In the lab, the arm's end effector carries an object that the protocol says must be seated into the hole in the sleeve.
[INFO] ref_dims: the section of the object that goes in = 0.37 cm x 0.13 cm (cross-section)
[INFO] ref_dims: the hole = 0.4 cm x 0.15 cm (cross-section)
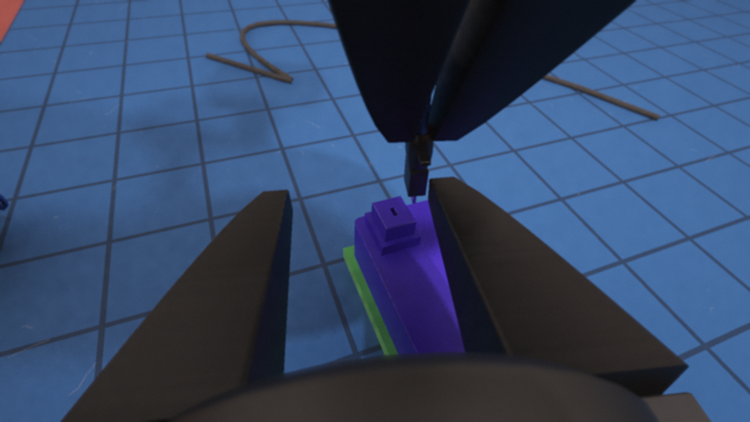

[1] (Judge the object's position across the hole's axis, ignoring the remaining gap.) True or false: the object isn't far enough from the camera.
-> True

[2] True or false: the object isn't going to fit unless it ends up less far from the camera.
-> False

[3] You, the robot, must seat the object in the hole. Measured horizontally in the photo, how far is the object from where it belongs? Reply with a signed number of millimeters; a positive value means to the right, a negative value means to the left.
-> +6.3 mm

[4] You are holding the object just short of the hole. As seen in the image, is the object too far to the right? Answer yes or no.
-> Yes

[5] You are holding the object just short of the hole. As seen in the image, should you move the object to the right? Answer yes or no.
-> No

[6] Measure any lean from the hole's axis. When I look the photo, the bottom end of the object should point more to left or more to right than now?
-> left

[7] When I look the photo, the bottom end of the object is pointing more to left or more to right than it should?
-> right

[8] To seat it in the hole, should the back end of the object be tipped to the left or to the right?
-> right
